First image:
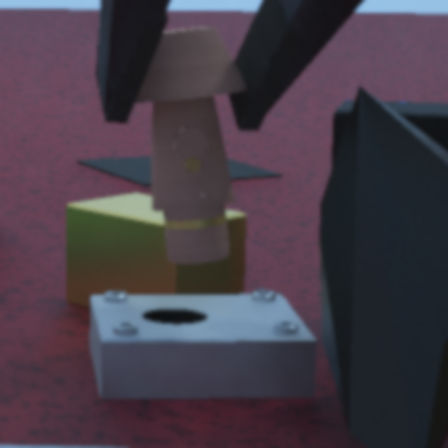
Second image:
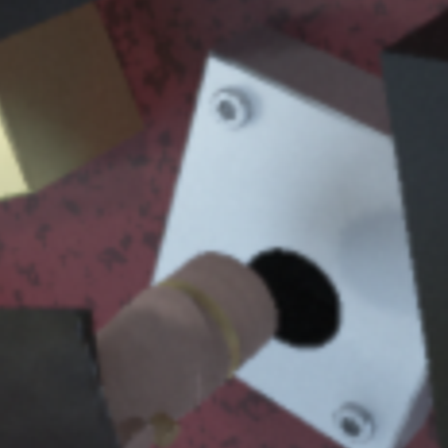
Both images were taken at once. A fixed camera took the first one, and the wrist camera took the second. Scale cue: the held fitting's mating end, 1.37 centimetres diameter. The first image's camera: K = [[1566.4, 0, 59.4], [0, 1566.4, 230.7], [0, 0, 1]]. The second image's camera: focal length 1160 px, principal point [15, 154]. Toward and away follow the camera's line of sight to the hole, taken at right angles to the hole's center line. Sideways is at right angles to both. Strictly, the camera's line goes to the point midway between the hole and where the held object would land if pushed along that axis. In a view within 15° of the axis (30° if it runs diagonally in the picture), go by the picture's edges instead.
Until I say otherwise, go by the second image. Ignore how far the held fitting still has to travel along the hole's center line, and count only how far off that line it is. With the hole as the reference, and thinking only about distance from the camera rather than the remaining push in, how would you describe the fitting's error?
Closer to the camera than the target
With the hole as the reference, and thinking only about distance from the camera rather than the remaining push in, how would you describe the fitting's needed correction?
Further from the camera
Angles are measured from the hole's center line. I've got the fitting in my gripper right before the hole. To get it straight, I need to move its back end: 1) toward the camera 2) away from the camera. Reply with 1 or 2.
1
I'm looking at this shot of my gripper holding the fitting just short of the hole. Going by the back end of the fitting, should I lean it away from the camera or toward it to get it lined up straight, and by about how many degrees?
Toward the camera, 7°
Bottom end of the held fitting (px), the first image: [198, 257]
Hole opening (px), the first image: [174, 316]
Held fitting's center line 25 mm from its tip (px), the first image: [187, 145]
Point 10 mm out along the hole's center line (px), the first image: [175, 272]
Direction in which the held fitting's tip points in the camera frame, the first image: [0.11, 0.98, 0.15]
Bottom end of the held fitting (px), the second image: [231, 299]
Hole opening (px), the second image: [290, 299]
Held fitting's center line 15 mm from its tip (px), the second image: [152, 362]
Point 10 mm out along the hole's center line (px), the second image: [250, 334]
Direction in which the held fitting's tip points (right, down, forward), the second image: [0.71, -0.42, 0.57]
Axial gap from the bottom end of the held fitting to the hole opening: 12.6 mm
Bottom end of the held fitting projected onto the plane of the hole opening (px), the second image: [283, 256]
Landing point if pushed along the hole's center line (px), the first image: [197, 313]
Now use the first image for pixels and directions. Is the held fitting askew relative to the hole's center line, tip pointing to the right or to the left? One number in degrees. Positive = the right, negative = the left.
7
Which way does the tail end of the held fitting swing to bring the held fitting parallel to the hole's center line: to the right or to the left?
Right
